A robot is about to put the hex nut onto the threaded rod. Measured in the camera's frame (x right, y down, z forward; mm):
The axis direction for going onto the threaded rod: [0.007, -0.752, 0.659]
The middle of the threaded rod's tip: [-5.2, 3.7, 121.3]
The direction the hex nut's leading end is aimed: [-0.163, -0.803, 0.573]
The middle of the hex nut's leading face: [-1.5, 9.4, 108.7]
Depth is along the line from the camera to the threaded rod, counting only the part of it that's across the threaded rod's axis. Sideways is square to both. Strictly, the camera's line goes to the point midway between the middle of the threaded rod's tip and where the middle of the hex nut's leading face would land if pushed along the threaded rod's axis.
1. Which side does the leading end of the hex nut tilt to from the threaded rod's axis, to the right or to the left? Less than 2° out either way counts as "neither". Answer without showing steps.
left

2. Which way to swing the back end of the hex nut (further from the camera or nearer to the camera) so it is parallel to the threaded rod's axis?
nearer

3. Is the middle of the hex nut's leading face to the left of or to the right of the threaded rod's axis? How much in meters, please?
right, 0.004 m

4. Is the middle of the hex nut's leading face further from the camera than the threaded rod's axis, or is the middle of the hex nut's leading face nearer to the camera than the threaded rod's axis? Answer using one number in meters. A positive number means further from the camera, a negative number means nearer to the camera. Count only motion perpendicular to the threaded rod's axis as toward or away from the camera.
-0.006
